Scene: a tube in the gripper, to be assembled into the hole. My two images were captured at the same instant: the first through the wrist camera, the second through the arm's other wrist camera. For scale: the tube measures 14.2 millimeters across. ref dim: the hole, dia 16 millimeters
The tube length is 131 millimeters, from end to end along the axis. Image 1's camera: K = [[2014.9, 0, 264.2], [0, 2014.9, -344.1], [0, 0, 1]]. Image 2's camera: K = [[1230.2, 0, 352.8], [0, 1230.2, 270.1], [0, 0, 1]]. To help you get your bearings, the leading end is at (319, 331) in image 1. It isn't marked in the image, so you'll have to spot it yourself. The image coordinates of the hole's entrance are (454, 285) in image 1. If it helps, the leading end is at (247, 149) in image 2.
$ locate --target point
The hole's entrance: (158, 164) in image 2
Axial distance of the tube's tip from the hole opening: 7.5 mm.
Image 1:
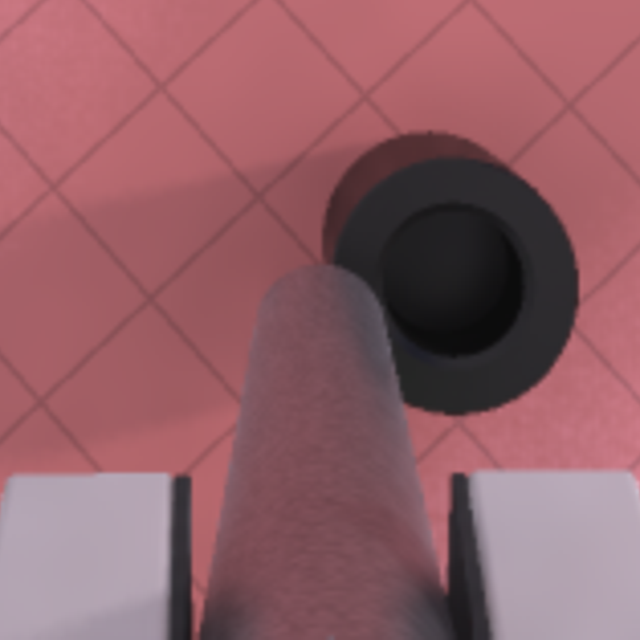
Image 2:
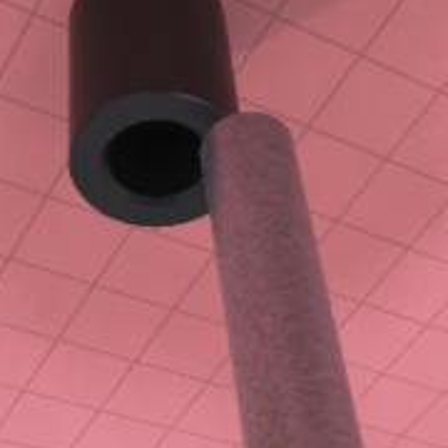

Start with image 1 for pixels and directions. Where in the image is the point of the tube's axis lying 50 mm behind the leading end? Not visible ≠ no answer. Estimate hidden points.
(321, 428)
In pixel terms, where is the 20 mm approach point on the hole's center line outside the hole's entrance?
(471, 314)
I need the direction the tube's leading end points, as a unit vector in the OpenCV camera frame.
[0.02, 0.17, 0.99]
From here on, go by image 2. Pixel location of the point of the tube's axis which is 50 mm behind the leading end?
(295, 406)
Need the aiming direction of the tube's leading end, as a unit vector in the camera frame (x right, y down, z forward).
[-0.18, -0.71, 0.69]
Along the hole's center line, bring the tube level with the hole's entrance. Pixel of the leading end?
(242, 118)
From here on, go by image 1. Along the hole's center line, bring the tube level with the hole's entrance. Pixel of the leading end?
(318, 320)
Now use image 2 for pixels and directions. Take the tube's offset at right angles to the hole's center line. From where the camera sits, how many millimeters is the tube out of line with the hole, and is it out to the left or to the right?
13.9 mm, to the right
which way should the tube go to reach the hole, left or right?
left
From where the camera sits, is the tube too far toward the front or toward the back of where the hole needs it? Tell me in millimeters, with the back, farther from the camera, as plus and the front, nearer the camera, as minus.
-7.4 mm
